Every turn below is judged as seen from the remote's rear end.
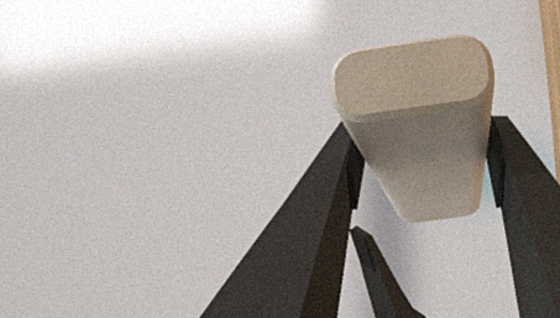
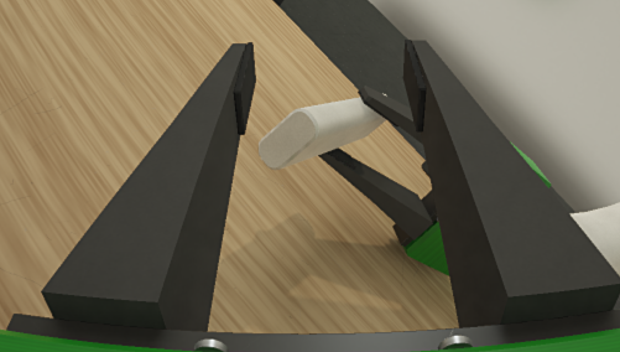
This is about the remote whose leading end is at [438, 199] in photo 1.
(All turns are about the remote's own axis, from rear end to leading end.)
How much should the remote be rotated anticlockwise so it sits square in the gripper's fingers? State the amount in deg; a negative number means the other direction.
-6

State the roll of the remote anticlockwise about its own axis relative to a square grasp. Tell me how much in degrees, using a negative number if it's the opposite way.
6
